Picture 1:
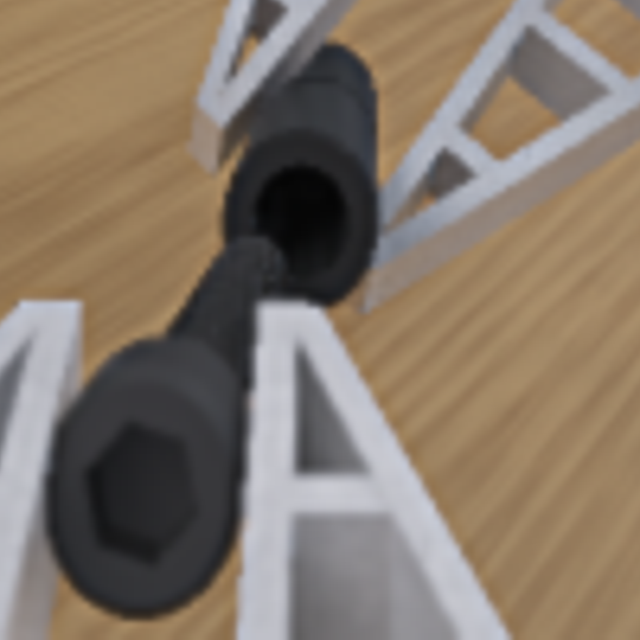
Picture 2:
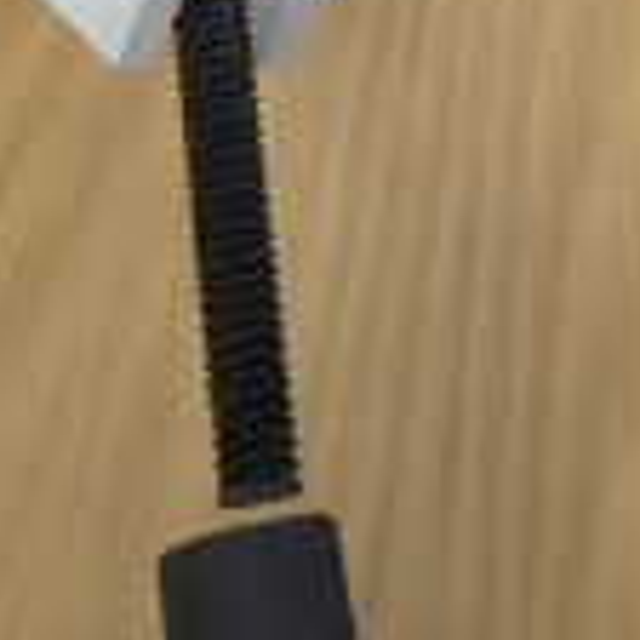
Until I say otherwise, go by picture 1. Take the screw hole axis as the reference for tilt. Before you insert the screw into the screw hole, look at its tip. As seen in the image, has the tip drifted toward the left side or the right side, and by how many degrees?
The right side, 2.4 degrees
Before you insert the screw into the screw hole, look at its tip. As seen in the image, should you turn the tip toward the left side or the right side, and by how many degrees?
The left side, 2.4 degrees
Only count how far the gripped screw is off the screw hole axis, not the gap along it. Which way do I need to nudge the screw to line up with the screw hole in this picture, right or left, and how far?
Right, 3.4 mm
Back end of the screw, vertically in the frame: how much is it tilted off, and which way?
1.7°, up
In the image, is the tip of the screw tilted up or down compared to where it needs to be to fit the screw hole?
down
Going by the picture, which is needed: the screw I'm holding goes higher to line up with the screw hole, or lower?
higher
